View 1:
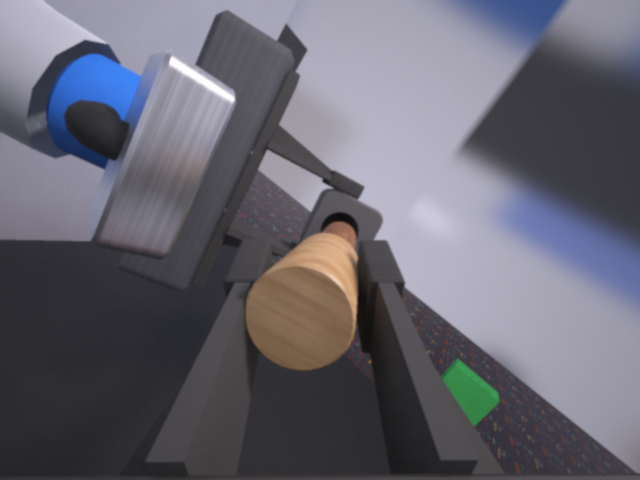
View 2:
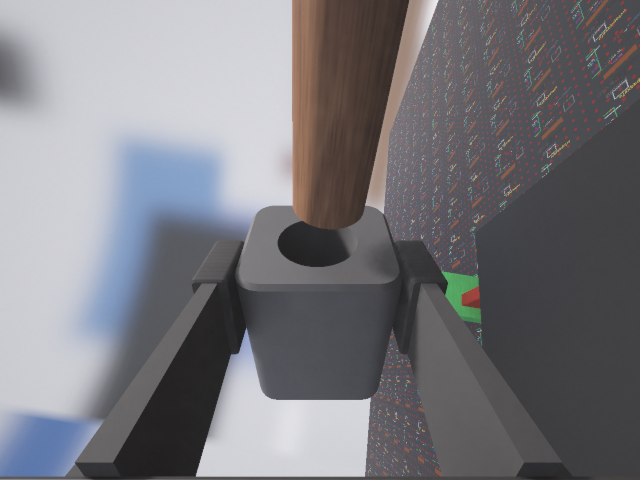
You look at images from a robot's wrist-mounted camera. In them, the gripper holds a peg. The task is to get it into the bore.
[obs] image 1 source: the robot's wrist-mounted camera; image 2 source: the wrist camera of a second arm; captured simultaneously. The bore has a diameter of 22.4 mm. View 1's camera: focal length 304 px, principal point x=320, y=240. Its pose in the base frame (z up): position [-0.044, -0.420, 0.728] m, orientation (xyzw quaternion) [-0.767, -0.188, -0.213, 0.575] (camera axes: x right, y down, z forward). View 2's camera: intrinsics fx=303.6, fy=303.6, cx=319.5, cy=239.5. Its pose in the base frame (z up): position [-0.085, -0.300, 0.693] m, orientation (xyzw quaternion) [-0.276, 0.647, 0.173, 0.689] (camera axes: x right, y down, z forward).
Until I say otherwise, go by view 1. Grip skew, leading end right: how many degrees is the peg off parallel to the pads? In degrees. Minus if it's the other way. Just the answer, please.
9
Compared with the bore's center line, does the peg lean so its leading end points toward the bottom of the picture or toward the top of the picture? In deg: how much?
1° down
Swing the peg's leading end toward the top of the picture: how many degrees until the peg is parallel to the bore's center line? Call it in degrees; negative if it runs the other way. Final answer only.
1
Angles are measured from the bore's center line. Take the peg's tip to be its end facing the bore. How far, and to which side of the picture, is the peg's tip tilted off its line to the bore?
9° to the right
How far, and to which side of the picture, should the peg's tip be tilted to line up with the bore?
9° to the left
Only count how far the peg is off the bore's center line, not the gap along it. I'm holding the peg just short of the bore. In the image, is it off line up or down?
down
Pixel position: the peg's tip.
x=339, y=238
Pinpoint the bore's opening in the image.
x=339, y=231
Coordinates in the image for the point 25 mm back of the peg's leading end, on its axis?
x=334, y=247
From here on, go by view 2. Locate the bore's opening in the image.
x=317, y=240
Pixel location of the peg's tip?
x=328, y=204
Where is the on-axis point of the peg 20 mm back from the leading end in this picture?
x=336, y=130
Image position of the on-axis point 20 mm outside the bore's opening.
x=317, y=174
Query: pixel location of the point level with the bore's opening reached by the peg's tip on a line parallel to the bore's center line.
x=327, y=240
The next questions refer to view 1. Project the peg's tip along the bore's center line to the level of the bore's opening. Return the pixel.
x=337, y=235
